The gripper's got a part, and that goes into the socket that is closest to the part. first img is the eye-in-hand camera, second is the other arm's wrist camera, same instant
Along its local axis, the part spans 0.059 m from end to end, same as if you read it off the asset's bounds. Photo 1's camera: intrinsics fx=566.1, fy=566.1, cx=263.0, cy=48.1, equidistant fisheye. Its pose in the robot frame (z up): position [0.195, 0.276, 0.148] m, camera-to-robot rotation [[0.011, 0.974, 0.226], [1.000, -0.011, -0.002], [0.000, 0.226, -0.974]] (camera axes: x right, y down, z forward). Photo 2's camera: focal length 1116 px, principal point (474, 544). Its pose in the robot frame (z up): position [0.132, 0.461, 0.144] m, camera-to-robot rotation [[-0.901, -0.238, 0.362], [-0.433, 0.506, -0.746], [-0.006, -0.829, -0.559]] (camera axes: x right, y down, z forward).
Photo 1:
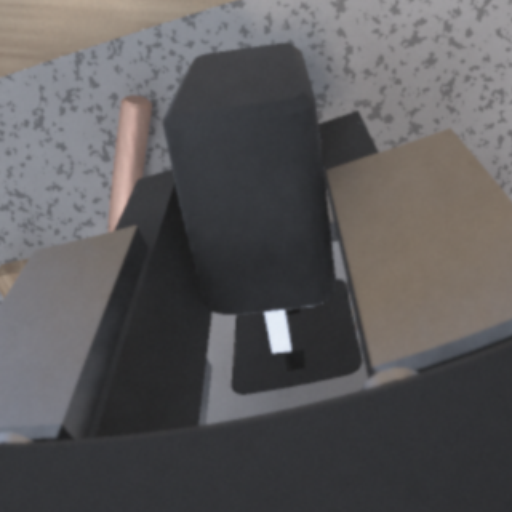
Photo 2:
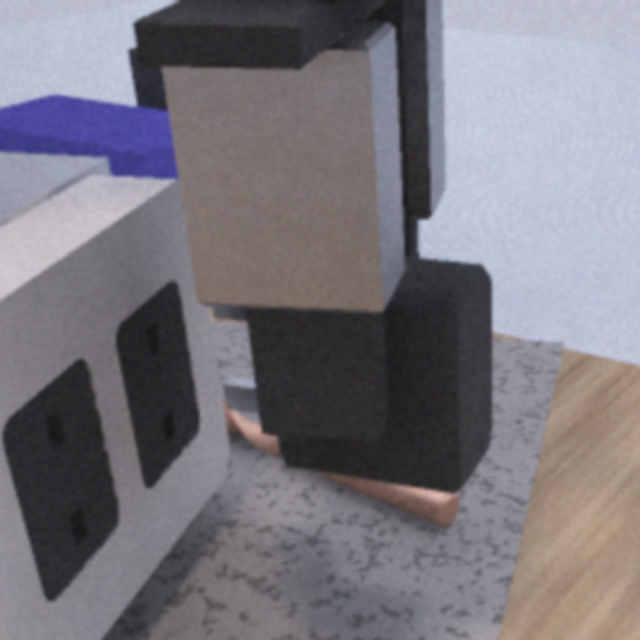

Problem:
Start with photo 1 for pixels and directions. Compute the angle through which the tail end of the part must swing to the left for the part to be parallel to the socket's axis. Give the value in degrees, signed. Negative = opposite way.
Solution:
7

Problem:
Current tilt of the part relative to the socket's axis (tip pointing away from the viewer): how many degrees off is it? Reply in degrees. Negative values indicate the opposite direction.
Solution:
1

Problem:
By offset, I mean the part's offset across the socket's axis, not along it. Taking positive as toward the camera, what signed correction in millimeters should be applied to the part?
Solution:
-10 mm

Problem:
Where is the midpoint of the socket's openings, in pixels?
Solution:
(293, 332)

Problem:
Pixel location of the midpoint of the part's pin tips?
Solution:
(280, 312)

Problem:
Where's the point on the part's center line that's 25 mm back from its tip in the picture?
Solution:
(265, 224)

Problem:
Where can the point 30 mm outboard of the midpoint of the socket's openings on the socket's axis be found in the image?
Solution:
(264, 242)

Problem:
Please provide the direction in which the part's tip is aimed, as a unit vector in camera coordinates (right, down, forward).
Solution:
[0.14, 0.96, 0.22]

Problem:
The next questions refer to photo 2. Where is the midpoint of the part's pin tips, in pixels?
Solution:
(221, 347)

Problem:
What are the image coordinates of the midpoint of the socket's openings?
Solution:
(161, 384)

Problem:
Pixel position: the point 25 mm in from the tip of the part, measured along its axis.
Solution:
(325, 361)

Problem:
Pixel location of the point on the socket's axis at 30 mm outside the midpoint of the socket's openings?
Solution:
(286, 395)

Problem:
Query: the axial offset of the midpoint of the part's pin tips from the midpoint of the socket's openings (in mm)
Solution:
16 mm

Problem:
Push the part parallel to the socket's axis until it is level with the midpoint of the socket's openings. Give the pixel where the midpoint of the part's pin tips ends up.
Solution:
(153, 342)

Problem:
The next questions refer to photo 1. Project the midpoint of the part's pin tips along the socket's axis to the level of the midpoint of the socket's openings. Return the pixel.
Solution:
(296, 358)
